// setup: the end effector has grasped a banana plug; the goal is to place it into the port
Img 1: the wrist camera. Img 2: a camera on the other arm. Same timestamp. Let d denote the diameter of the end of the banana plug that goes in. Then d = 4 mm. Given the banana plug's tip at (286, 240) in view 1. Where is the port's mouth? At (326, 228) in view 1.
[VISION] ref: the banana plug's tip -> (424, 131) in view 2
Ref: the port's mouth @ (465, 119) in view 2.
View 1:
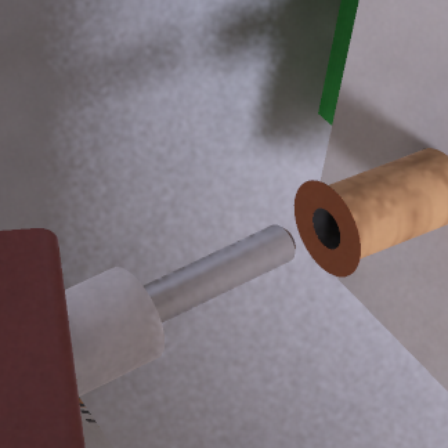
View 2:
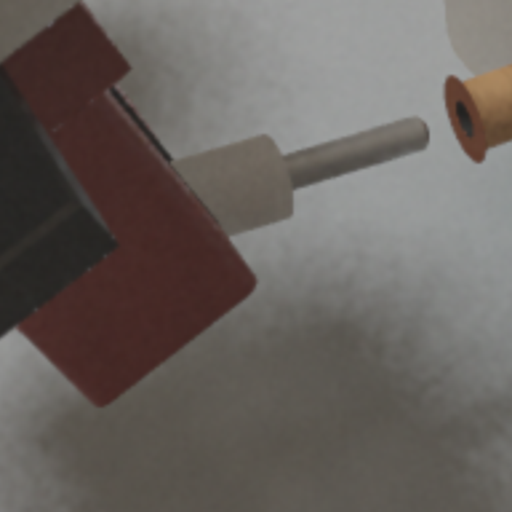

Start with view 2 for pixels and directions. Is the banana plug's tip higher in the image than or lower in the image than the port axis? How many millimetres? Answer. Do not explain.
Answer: higher, 0.3 mm
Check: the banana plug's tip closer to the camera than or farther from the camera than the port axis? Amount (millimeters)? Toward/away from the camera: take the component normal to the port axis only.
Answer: farther, 0.4 mm
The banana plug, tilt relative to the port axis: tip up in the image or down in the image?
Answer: down
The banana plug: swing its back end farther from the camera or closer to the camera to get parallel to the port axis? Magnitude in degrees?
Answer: farther, 3 deg
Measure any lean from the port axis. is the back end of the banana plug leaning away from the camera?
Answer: no
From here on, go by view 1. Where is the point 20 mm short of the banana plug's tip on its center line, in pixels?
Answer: (117, 321)
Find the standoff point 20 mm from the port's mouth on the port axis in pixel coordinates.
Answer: (152, 295)
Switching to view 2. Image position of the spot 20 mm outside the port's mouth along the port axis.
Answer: (301, 178)
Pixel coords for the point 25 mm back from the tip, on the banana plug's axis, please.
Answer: (216, 194)
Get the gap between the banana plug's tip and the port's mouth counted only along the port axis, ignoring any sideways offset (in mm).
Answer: 4.8 mm
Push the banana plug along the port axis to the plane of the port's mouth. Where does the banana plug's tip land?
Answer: (463, 117)
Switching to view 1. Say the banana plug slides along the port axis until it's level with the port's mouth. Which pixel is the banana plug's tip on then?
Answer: (327, 225)
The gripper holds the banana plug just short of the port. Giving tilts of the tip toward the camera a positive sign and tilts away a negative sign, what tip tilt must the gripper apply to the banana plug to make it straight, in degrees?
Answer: +2°
